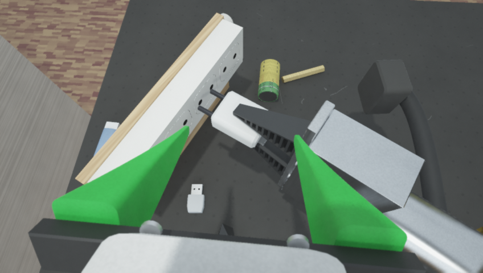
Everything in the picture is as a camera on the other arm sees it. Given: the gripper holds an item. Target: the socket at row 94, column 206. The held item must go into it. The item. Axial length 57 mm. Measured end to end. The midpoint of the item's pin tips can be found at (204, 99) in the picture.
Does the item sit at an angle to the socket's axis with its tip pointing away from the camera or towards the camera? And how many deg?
Towards, 3°
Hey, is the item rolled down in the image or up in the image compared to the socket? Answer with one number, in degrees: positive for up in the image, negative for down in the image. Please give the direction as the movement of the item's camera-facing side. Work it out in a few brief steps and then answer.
Across its tip, its midline runs from (197, 109) to (212, 89)
Matched to the socket, that would run from (197, 109) to (212, 89)
So it's rolled about 0°
=> 0
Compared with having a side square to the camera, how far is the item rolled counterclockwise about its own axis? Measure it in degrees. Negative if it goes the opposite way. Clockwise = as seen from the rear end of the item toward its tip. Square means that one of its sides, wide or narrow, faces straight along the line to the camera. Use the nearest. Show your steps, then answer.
Across its tip, its midline runs from (197, 109) to (212, 89)
Square to the camera, that would run from (198, 110) to (211, 87)
So it's rolled about 24° clockwise
=> -24
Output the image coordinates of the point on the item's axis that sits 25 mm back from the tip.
(229, 112)
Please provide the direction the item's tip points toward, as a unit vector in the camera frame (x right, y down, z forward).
[-0.86, -0.48, 0.14]
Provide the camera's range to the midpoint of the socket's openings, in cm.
24.6 cm
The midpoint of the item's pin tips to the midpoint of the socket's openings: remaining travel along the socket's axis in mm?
7.7 mm
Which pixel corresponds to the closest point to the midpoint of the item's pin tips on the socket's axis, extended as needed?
(213, 98)
